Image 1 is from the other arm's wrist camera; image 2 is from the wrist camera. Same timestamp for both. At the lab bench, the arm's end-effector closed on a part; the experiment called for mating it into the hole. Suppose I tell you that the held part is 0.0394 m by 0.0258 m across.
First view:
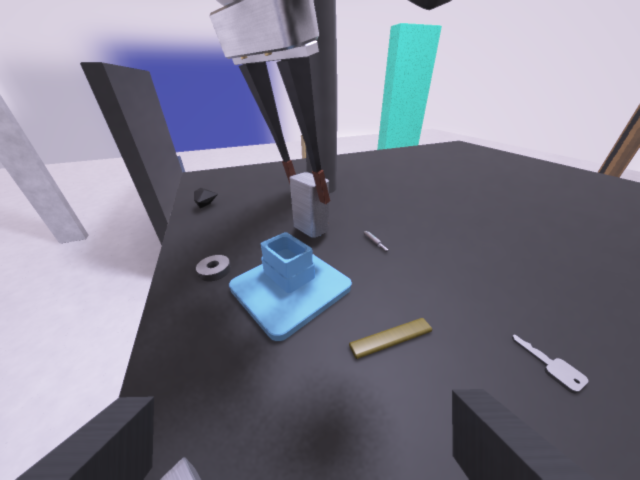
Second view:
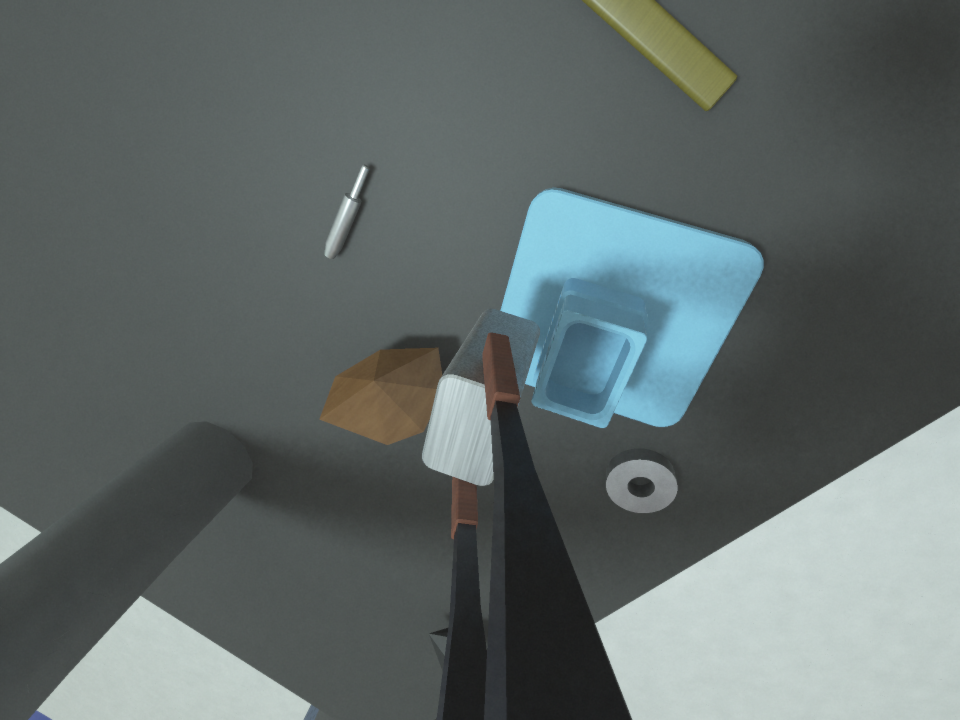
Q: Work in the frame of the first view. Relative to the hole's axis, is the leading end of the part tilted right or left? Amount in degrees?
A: 0 degrees
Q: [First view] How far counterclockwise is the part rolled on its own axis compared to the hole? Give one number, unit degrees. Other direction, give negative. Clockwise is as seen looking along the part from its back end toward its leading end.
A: 0
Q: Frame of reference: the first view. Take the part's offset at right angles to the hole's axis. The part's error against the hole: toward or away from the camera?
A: Away
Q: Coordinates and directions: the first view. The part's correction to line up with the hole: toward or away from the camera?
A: Toward
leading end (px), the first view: [310, 228]
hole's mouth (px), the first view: [285, 246]
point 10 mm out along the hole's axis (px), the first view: [285, 238]
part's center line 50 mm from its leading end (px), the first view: [309, 187]
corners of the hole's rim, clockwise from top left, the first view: [264, 243], [285, 234], [307, 248], [286, 259]
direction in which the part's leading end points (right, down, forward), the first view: [0.01, 0.84, 0.55]
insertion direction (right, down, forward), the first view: [0.01, 0.84, 0.55]
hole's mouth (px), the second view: [585, 372]
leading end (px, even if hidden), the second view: [501, 354]
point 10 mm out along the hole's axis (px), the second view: [584, 383]
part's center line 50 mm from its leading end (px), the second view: [473, 417]
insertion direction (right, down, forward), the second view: [0.23, -0.44, 0.87]
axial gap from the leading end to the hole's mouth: 0.72 cm
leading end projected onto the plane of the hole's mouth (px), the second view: [504, 347]
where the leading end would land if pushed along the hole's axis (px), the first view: [311, 233]
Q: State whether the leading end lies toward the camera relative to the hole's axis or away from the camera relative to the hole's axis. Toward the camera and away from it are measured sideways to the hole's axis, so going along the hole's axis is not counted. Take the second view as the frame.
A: toward
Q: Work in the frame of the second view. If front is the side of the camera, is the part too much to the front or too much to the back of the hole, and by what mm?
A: Too much to the front, 2.4 mm.
